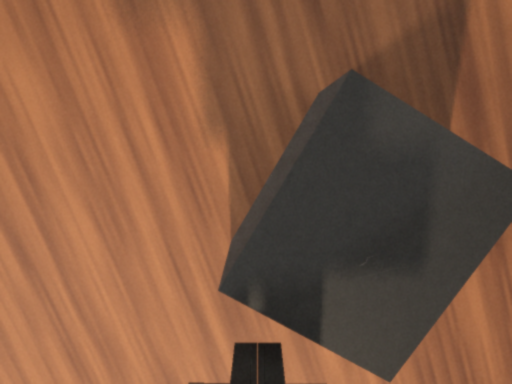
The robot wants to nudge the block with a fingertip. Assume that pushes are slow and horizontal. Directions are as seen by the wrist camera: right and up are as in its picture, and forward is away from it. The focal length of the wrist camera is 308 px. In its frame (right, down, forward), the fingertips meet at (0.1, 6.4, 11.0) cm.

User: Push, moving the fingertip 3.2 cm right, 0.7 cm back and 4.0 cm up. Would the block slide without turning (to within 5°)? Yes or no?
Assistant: No

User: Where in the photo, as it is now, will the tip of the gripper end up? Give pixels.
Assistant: (353, 265)

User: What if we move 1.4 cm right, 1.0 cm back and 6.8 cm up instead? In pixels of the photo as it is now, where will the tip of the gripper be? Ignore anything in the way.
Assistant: (300, 179)

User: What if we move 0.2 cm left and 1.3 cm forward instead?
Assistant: (252, 352)

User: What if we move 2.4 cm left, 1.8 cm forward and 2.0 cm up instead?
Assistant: (198, 296)
